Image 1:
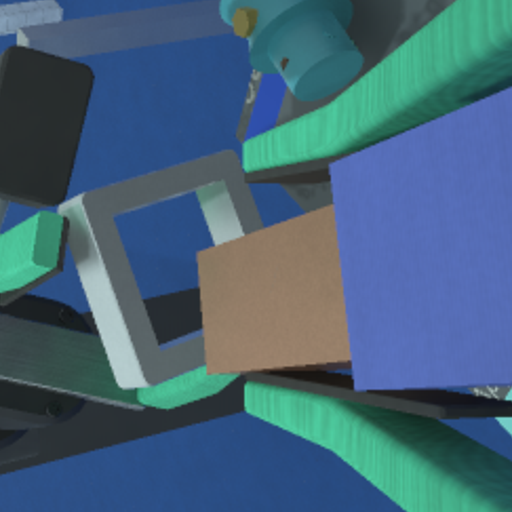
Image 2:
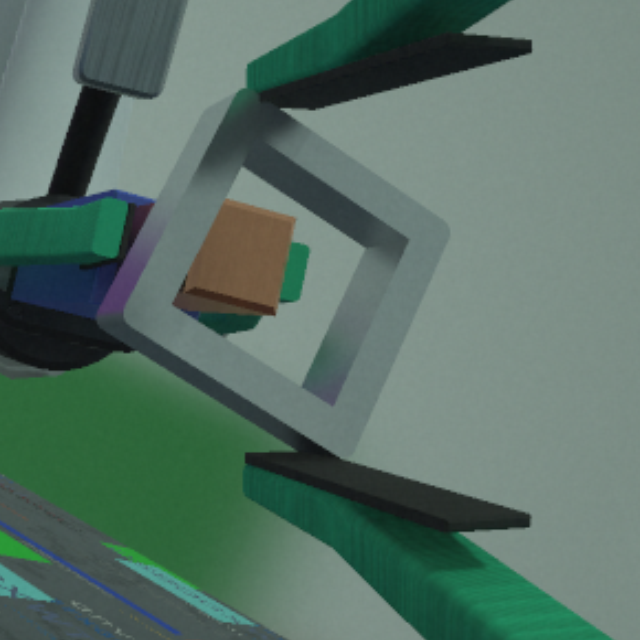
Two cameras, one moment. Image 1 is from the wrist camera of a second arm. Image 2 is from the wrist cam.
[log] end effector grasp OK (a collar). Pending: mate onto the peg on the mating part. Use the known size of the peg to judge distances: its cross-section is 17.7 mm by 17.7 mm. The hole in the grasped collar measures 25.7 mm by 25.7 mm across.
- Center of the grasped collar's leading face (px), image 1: [193, 262]
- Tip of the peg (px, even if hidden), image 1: [251, 313]
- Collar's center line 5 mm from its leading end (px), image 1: [177, 266]
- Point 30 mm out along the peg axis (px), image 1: [159, 332]
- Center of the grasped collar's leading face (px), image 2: [256, 277]
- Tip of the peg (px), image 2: [244, 254]
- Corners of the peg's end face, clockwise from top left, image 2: [214, 200], [292, 222], [274, 307], [195, 287]
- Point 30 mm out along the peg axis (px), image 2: [350, 248]
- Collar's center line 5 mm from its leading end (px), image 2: [276, 274]
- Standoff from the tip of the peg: 29.1 mm
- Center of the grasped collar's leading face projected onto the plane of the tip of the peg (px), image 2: [168, 278]
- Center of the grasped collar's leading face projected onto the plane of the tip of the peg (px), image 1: [287, 230]
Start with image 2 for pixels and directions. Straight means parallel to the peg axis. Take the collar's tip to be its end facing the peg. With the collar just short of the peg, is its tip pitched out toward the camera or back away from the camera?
Out toward the camera
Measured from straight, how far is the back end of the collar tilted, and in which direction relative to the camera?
2.0°, away from the camera
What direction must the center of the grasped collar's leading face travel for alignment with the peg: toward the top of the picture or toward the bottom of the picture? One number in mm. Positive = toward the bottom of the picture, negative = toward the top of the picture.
-3.7
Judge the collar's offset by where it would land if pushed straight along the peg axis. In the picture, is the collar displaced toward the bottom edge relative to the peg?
Yes
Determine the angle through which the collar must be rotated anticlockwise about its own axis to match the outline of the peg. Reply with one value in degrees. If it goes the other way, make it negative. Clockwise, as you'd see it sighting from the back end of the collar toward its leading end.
17.7
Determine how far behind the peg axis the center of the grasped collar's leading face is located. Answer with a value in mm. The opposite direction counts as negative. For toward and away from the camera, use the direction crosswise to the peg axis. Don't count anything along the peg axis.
-14.2
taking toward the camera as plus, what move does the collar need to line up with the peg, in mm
-14.2 mm
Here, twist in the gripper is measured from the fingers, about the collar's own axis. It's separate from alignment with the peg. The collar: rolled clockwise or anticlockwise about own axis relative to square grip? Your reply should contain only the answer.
Clockwise
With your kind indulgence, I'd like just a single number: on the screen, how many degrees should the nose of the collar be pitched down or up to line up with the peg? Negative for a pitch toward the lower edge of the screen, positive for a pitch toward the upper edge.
+5.3°
